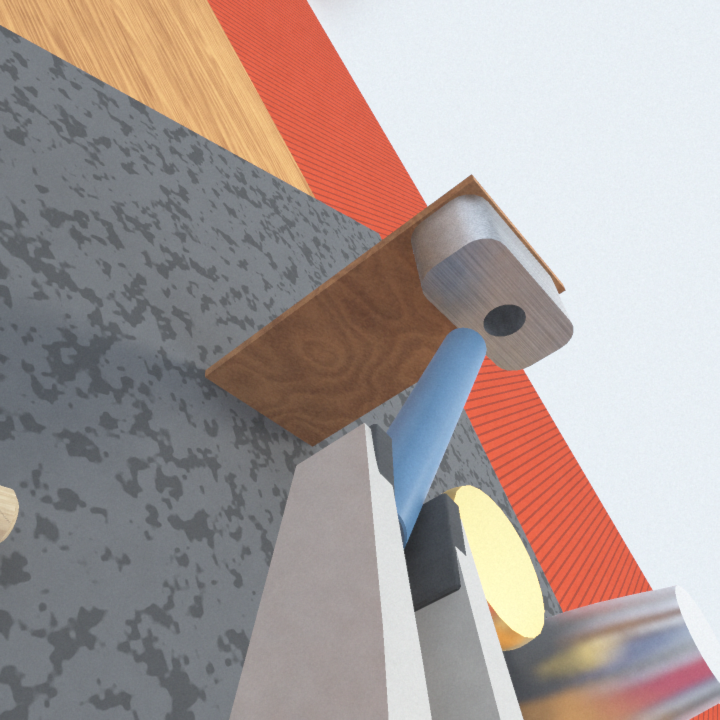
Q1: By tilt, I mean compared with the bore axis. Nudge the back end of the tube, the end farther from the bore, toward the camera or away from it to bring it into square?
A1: Away from it

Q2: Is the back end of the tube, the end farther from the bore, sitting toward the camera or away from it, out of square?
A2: Toward the camera

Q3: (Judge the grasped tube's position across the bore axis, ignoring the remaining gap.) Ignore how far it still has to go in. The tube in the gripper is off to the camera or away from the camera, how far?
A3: To the camera, 6.1 mm.

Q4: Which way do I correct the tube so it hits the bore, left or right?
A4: right

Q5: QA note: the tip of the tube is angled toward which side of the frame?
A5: Right
